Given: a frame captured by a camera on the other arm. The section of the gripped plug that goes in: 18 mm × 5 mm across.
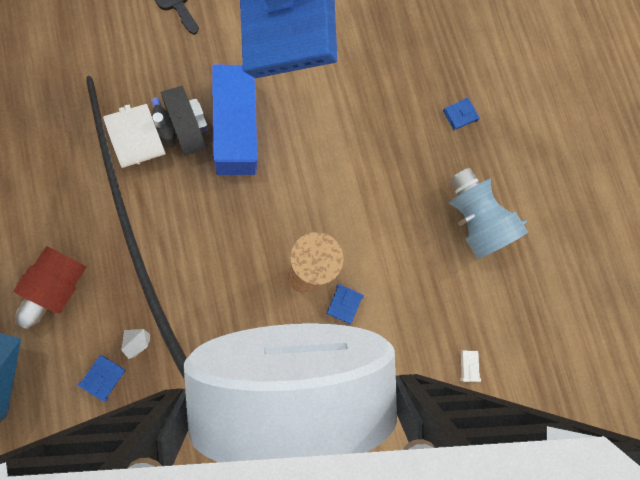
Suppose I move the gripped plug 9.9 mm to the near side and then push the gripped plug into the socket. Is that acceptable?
No. That move goes the wrong way. Swing the gripped plug's rear end 6° to the near side, pivoting on its leading end. Turn it 25° counterclockwise, as seen from its rear end. Shift the gripped plug 9.9 mm to the far side. Then guide it straight in.
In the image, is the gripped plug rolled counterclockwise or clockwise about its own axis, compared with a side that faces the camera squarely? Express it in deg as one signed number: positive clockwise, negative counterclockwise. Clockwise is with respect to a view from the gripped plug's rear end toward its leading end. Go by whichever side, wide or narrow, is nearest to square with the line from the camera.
25
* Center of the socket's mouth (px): (305, 348)
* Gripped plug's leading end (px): (289, 67)
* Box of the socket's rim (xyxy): [262, 342, 348, 354]
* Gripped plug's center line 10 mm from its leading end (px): (287, 15)
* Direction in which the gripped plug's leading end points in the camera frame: [0.05, 1.00, -0.03]
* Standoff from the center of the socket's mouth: 57.5 mm
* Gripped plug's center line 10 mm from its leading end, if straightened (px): (286, 13)
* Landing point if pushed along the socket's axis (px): (305, 362)
